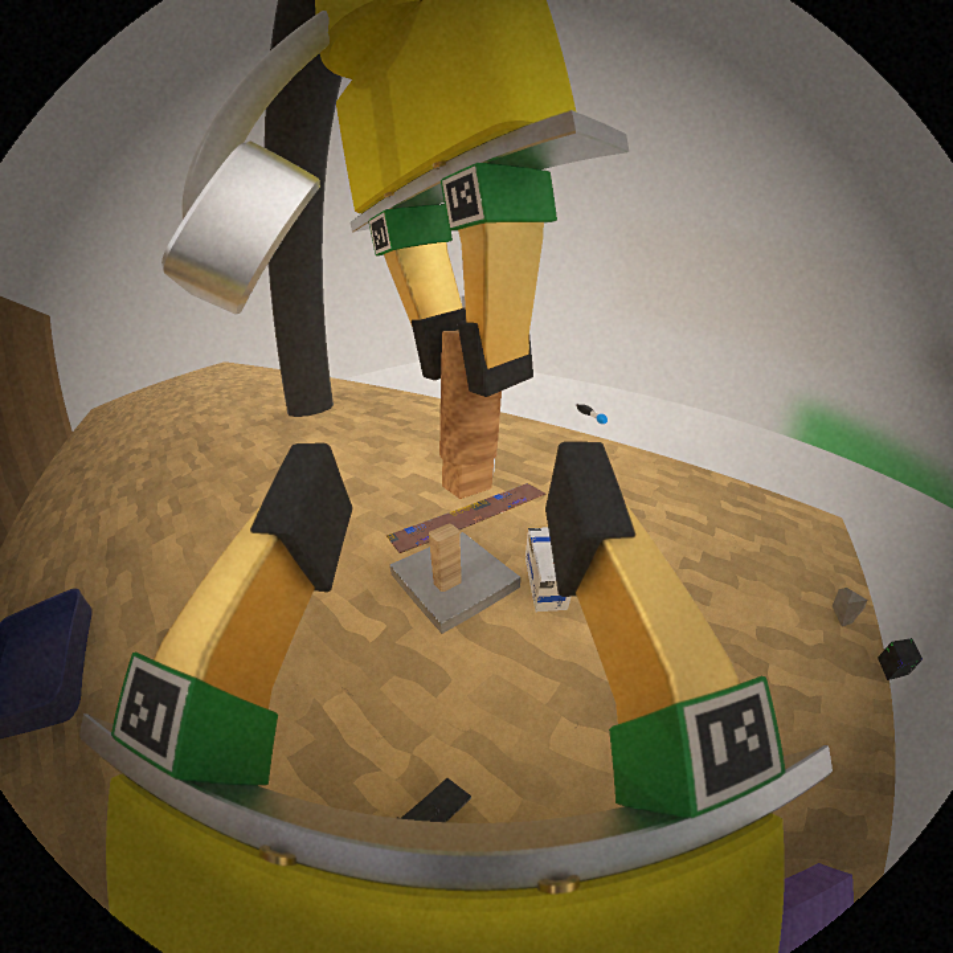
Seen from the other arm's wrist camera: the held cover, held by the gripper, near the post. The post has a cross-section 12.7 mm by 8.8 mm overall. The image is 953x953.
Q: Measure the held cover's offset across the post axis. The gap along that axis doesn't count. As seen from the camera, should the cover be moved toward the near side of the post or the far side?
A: near

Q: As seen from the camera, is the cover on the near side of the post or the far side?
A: far

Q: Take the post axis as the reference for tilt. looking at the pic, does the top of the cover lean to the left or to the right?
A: right

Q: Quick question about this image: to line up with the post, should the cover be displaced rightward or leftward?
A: It should be displaced leftward.

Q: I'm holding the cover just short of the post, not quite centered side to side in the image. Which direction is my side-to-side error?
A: Rightward.

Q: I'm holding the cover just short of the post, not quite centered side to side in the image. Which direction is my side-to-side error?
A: Rightward.
